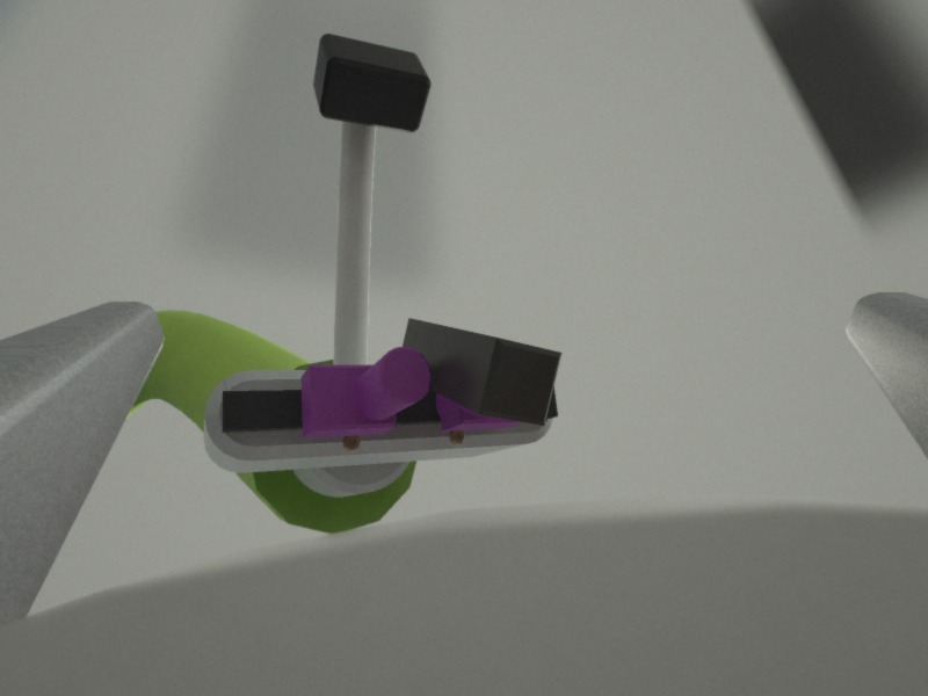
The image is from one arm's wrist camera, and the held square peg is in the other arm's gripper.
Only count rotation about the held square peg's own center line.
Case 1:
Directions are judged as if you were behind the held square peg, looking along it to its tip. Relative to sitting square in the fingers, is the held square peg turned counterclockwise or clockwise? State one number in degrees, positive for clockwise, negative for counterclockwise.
-11
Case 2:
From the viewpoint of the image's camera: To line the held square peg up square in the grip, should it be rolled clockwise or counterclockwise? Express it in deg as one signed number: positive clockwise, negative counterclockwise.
-11
